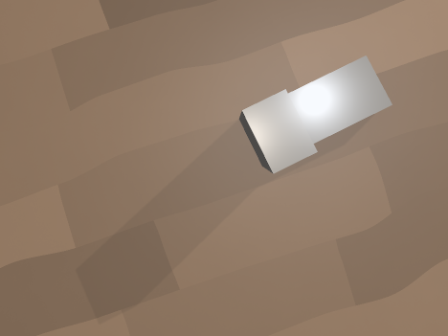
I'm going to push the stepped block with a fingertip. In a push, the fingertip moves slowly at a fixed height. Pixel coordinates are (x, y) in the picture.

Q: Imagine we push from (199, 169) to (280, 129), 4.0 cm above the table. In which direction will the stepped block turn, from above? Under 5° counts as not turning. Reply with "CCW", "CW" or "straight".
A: straight

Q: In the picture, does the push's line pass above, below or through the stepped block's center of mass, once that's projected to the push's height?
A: Through it

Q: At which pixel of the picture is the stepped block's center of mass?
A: (297, 120)

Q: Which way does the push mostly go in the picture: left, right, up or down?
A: right
